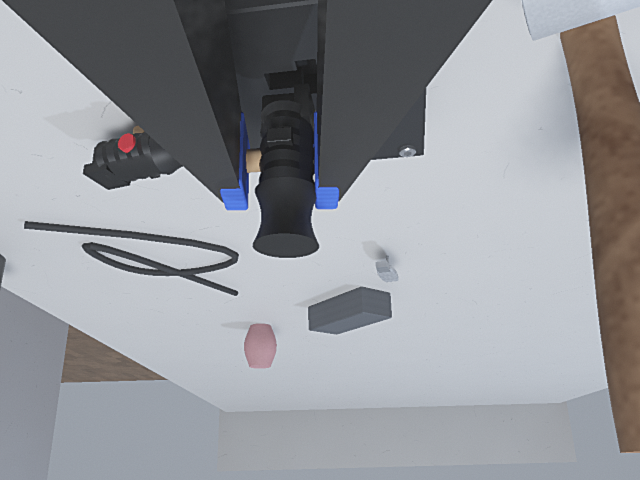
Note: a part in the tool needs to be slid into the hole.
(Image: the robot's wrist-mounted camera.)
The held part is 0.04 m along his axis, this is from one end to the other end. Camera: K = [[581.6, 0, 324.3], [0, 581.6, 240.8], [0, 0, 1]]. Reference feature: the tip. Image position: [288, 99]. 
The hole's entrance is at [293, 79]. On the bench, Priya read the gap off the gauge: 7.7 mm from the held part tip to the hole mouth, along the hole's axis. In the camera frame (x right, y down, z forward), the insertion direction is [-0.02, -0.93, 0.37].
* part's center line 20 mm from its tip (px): [287, 168]
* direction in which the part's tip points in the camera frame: [-0.01, -0.93, 0.36]
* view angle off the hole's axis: 52.6 degrees
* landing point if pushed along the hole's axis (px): [288, 74]
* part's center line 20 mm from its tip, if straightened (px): [288, 168]
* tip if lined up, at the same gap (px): [293, 103]
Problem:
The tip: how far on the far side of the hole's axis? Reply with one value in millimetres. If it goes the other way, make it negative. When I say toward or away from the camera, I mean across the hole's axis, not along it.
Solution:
-1.9
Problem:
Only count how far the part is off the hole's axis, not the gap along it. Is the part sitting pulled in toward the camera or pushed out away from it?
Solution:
Pulled in toward the camera, 1.9 mm.
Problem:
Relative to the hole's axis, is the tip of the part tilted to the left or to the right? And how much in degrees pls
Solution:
right, 0.9 degrees
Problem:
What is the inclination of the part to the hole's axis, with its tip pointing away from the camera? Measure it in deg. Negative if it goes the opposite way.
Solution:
-0.5
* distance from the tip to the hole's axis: 2.2 mm
